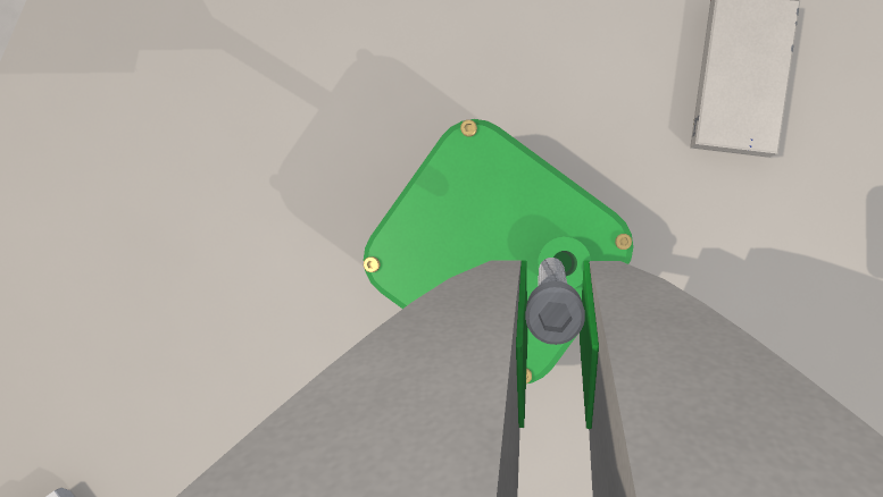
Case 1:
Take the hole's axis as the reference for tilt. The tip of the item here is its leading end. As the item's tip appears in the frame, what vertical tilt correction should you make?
Tip tilted down
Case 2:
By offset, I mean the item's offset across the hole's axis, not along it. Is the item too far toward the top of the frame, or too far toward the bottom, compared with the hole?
Too far toward the bottom
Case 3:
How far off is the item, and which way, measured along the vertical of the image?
1.3 mm toward the bottom
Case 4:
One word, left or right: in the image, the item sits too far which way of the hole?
left
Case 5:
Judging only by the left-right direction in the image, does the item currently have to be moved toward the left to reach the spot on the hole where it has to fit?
No
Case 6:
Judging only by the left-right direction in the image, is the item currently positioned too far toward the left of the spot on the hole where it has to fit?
Yes
